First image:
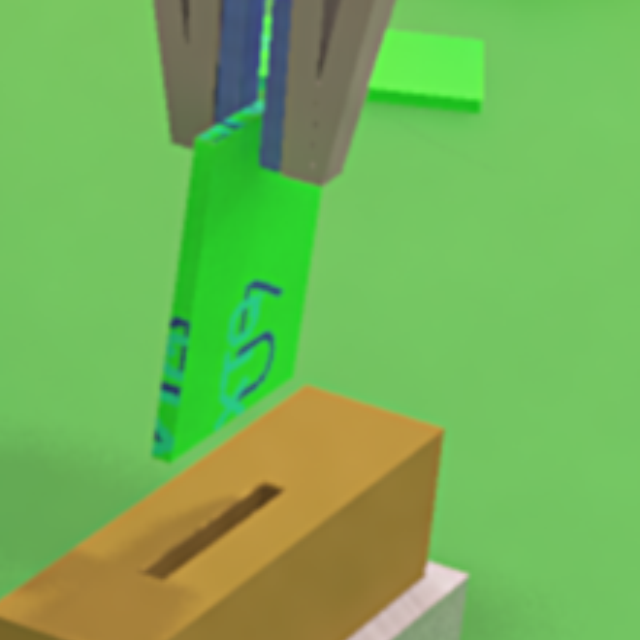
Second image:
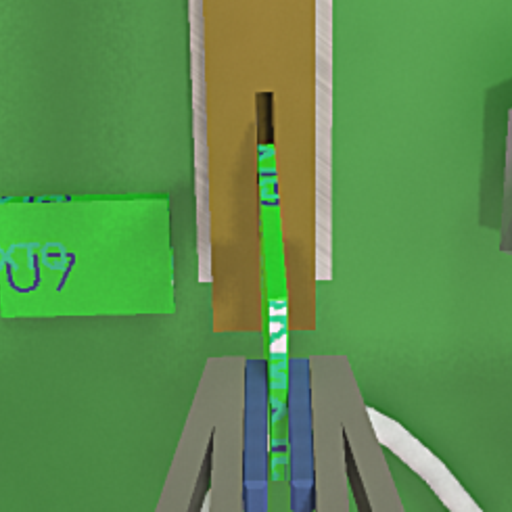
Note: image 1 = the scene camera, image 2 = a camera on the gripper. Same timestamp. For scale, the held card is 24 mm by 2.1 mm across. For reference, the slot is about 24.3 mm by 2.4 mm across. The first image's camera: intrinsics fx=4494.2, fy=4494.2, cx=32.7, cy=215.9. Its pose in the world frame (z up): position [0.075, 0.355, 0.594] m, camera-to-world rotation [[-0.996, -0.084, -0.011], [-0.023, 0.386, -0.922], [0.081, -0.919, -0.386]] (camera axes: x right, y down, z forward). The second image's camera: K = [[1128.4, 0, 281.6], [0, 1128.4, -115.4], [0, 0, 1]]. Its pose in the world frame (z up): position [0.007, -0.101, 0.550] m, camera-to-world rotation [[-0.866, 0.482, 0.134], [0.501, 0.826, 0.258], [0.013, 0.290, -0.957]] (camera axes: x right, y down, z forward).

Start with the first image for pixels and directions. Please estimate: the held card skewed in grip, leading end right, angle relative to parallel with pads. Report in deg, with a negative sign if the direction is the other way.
-2.2
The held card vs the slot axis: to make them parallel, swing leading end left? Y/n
no
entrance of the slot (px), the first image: (214, 529)
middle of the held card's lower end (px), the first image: (223, 417)
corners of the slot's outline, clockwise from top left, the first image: (139, 571), (263, 481), (285, 488), (162, 579)
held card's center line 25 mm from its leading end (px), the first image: (259, 173)
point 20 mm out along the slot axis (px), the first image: (235, 336)
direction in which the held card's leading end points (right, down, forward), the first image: [-0.11, 0.91, 0.41]
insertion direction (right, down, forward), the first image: [-0.08, 0.92, 0.39]
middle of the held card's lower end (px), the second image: (267, 222)
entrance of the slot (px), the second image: (265, 168)
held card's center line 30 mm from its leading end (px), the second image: (277, 380)
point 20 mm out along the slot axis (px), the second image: (265, 251)
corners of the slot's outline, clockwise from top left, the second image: (255, 93), (272, 92), (274, 240), (258, 240)
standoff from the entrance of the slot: 12.1 mm
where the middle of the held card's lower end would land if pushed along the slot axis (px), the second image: (267, 174)
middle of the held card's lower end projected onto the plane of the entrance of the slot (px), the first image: (210, 533)
